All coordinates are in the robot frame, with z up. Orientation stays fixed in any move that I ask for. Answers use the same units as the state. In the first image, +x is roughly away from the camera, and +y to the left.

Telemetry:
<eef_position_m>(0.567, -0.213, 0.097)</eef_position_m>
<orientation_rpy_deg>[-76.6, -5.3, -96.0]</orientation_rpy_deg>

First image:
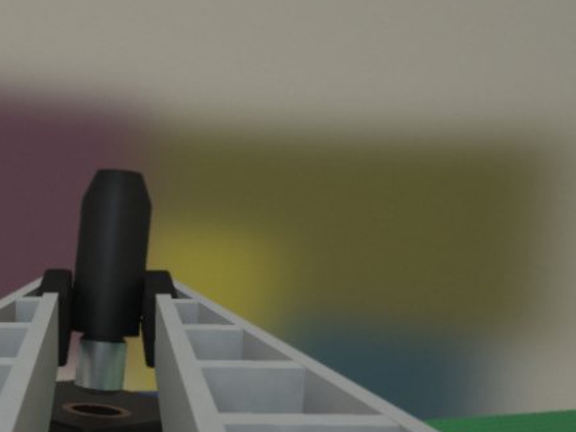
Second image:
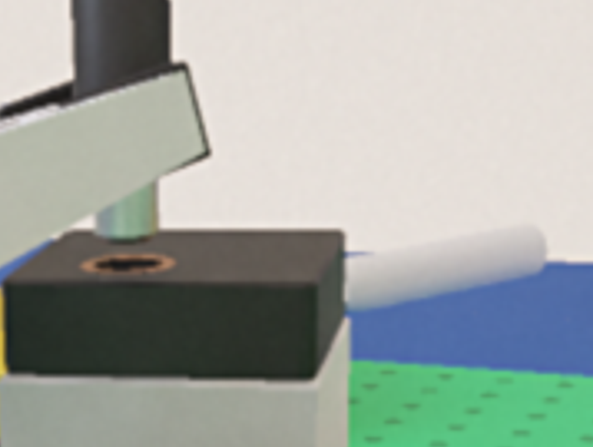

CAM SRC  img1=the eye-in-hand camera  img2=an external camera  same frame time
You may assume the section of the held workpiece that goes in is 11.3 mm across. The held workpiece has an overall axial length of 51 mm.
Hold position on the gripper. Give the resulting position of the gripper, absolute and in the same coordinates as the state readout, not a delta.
(0.567, -0.213, 0.097)
